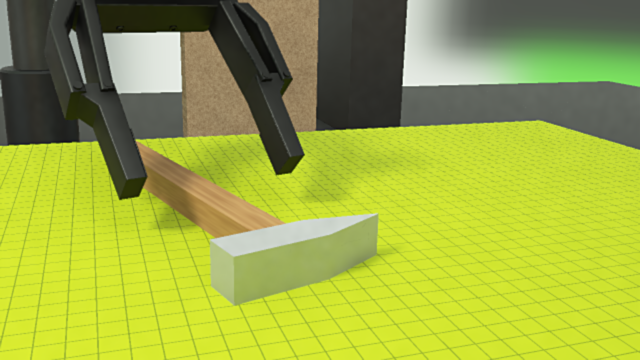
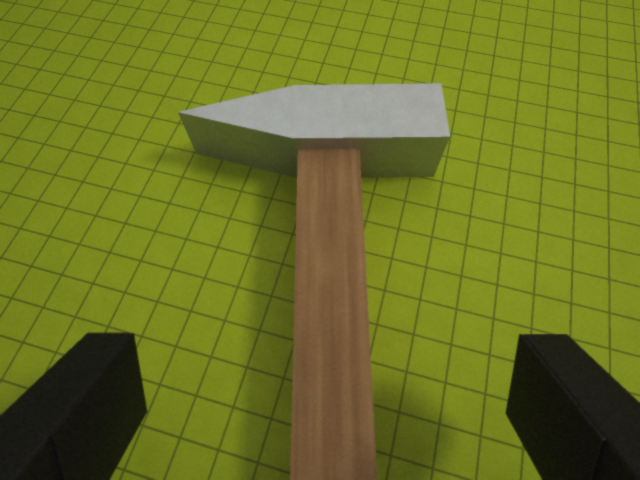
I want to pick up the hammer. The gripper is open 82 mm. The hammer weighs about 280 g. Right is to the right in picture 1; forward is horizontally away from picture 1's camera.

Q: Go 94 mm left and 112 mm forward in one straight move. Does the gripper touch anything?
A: No
